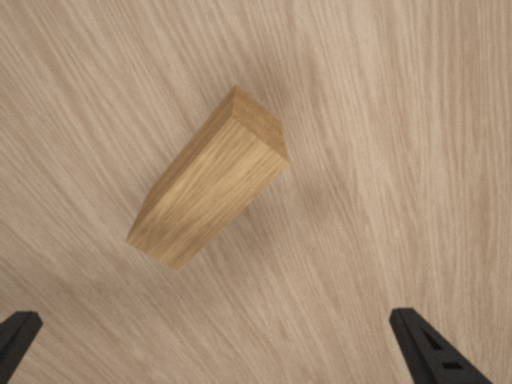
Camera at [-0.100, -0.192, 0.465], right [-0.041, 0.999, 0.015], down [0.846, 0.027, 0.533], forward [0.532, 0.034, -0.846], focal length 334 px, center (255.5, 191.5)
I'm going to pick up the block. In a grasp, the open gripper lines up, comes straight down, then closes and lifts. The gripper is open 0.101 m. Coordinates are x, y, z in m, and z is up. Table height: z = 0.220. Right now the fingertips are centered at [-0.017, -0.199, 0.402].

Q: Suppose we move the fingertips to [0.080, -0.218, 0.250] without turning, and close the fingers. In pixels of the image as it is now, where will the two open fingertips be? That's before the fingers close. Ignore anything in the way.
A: [150, 236] and [272, 235]

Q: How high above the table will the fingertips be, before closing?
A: 0.030 m

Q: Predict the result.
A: A finger catches its edge, and pushes it aside.

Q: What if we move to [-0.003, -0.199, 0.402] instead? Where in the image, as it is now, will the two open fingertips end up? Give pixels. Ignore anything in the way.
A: [54, 346] and [378, 342]

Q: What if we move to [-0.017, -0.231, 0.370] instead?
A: [0, 240] and [274, 238]

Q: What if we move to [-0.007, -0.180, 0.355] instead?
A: [151, 239] and [386, 237]
